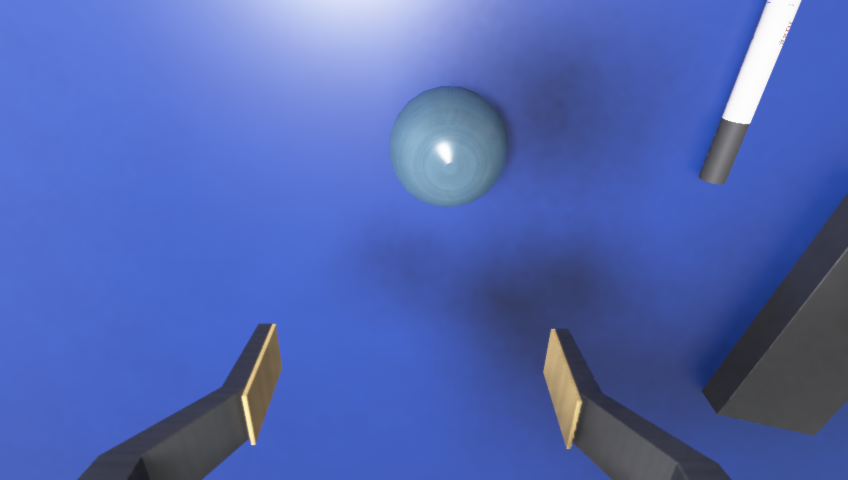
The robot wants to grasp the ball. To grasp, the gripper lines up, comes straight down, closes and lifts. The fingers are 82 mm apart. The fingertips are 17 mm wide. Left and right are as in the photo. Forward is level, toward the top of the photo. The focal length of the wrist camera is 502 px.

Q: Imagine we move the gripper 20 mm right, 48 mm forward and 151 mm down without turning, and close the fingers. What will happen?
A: It slips out as the fingers close.

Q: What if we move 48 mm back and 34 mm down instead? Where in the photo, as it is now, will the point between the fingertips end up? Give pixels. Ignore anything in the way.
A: (416, 384)

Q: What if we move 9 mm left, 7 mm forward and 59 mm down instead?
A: (393, 237)

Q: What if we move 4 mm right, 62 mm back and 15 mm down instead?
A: (425, 445)

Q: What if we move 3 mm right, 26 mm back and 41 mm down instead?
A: (422, 330)

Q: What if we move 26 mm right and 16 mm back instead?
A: (496, 386)

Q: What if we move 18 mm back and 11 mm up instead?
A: (412, 419)

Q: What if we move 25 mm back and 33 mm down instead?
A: (415, 342)
